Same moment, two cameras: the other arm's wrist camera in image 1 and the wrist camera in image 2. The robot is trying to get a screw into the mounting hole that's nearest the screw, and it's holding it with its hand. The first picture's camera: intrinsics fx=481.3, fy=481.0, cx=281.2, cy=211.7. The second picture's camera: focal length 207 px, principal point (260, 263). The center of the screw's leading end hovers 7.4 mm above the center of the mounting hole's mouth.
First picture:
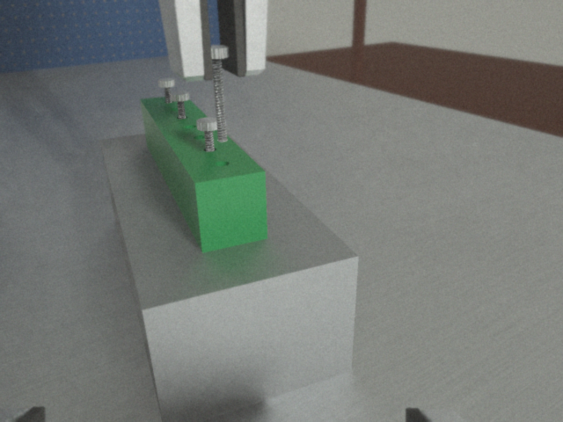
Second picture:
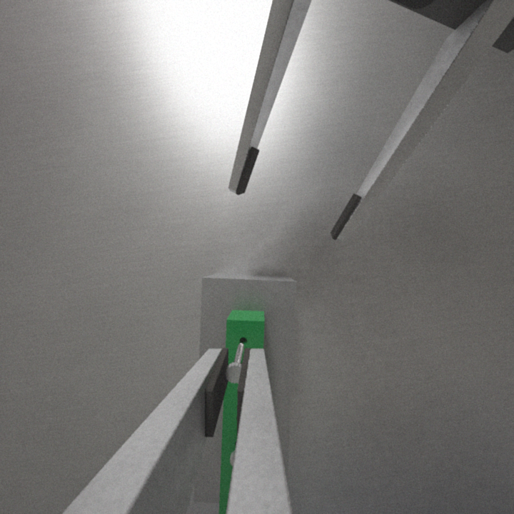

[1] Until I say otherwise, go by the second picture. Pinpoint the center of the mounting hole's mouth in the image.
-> (243, 341)

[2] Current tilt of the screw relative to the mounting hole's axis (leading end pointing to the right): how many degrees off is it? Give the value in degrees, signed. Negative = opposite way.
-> 0

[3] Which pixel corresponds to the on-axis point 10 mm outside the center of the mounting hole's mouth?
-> (241, 348)

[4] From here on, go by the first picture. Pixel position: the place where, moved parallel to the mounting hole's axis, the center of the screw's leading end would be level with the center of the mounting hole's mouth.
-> (224, 163)

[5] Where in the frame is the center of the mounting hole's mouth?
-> (222, 163)

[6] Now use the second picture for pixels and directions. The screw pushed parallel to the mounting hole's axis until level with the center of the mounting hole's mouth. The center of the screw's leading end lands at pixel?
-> (242, 340)

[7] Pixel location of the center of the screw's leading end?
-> (241, 345)

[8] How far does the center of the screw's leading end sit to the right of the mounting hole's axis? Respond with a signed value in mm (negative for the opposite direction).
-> -0.6

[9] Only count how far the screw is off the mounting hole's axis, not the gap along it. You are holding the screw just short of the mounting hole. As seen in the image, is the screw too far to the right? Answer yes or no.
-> No

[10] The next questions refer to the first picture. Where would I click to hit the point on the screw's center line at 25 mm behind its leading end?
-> (216, 54)

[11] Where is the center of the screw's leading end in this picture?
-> (222, 140)

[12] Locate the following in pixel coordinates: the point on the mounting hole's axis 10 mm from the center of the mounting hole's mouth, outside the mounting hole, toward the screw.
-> (219, 132)

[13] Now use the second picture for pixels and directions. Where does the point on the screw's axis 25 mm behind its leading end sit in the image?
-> (235, 371)
